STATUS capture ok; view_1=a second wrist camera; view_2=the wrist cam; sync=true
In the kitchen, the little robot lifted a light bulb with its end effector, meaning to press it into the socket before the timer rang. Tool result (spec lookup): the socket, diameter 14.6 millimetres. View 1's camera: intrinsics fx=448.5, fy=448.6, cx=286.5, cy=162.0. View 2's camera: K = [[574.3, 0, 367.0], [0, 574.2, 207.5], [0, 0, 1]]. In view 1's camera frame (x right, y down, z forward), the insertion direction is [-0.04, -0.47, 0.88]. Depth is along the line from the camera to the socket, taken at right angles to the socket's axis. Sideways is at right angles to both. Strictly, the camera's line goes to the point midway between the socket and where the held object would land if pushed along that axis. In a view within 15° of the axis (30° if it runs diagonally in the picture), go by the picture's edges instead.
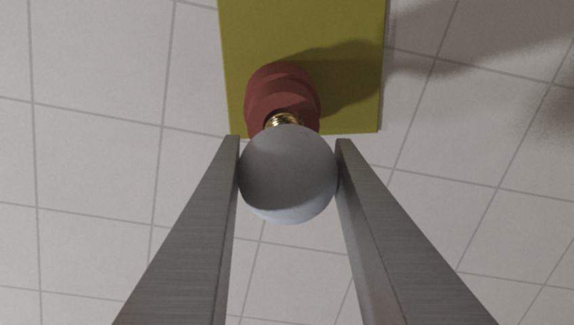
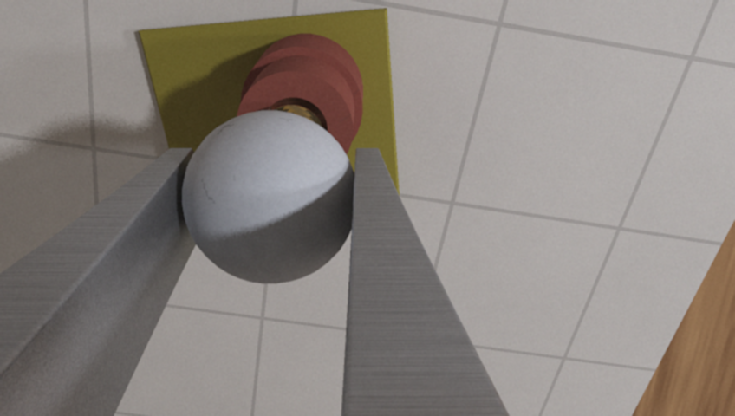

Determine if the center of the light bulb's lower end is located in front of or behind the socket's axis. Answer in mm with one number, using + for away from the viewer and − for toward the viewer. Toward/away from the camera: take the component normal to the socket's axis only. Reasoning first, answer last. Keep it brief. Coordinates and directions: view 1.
View 1: leading end at [283, 130], socket at [283, 126]
View 2: leading end at [293, 134], socket at [294, 129]
Let g be the gap along the axis, d the offset away from view 1's camera, and s the offset to the right in view 1
s ≈ 0.1 mm
In view 1 it looks 1.2 mm out along the axis: 0.4 g + 0.92 d = 1.2
In view 2 it looks 1.1 mm out along the axis: 0.35 g - 0.83 d + 0.44 s = 1.1
Solving: g = 3.0 mm, d = 0.0 mm
Answer: 0.0
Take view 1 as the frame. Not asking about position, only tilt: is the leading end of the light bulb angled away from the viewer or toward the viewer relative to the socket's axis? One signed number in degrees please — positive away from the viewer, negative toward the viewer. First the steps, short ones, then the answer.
If it were straight, the light bulb would be seen about 24° from end-on
It's seen about 24° from end-on
Its rear end leans 24 - 24 = 0°
Answer: 0
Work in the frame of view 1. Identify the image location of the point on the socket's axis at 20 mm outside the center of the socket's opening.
[285, 152]
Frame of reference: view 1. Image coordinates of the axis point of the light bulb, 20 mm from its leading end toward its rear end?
[286, 156]
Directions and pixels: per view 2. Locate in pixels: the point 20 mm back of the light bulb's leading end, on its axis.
[280, 170]
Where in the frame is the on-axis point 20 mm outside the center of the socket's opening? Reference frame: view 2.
[283, 164]
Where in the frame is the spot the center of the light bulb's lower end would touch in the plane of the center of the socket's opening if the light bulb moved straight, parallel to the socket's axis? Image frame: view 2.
[294, 129]
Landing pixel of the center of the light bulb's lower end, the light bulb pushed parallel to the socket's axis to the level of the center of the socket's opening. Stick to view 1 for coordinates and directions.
[283, 126]
